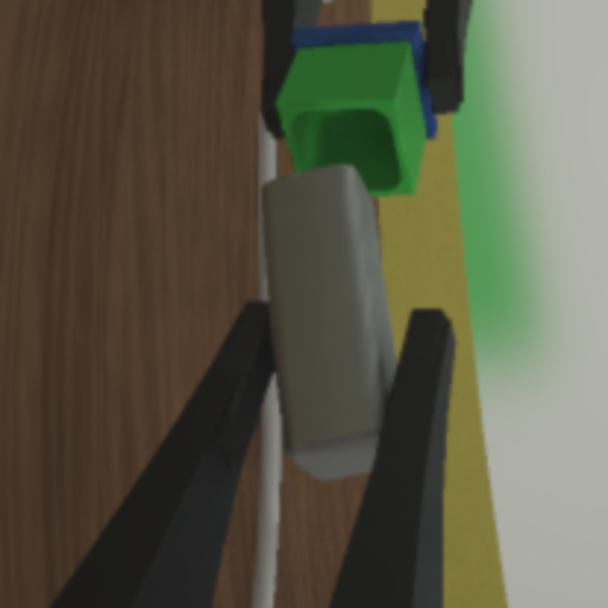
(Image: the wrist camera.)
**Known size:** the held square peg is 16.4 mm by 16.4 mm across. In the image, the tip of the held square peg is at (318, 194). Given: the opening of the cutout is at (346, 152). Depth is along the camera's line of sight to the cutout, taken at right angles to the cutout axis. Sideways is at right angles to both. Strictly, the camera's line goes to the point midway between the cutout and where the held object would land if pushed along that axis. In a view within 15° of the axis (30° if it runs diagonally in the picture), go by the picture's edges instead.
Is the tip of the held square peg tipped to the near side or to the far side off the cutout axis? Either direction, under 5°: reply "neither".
Near side
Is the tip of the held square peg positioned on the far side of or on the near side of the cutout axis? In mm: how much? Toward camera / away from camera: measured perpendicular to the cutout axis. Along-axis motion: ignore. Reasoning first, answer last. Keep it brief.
Tip at (318, 194), cutout at (346, 152)
Gap along the axis ≈ 13.2 mm
Pushed straight in, it lands at (332, 145)
Its miss has a component of 2.2 px to the near side
Scale that way ≈ 4.39 px/mm
Offset = 2.2 / 4.39 = 0.5 mm
Final answer: 0.5 mm to the near side
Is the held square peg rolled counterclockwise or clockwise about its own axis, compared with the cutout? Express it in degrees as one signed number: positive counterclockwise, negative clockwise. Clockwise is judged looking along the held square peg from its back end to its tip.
3
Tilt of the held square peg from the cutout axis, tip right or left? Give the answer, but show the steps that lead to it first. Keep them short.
Tip at (318, 194)
30 mm back along its center line: (337, 361)
If it were straight, that would be at (280, 331)
The difference has a component of 63.5 px right
At about 6.77 px/mm, that's 63.5 / 6.77 = 9.4 mm
Its back end leans asin(9.4 / 30) = 18° that way, so its tip points left
Final answer: Left
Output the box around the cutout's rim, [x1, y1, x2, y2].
[285, 106, 405, 194]
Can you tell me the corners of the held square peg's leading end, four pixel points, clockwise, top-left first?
(262, 181), (348, 161), (371, 207), (290, 226)
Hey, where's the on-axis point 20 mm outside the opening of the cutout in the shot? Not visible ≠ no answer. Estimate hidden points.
(324, 229)
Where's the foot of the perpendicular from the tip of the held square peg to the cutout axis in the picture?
(332, 201)
